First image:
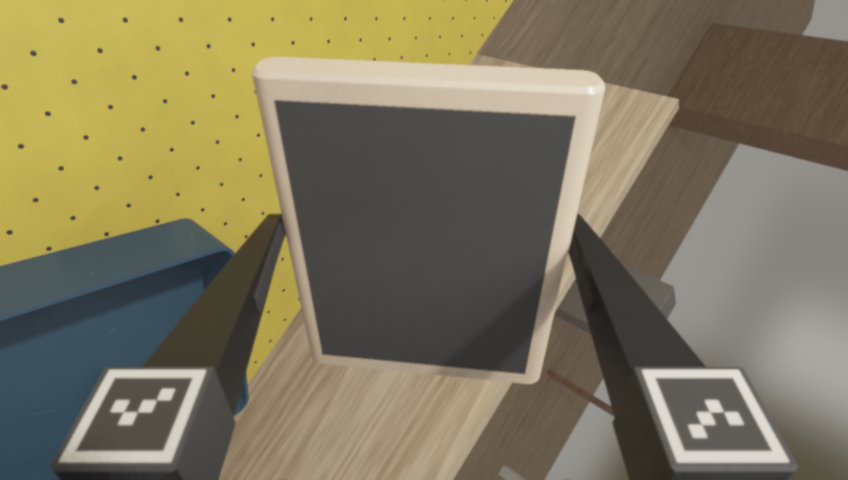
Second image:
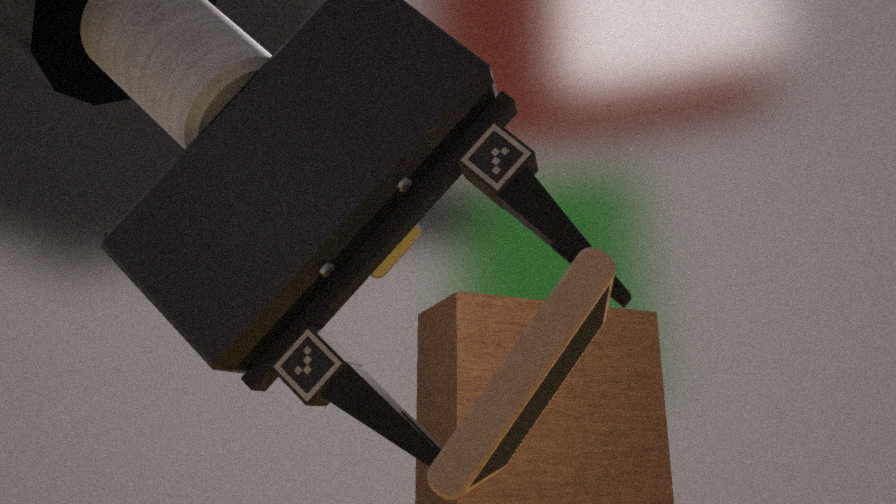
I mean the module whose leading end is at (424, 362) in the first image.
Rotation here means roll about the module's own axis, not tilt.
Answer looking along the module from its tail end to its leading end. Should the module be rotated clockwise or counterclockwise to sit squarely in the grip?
Counterclockwise
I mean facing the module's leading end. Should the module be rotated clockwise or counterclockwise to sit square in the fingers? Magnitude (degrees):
7 deg clockwise
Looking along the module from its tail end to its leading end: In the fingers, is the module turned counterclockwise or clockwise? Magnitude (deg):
7 deg clockwise
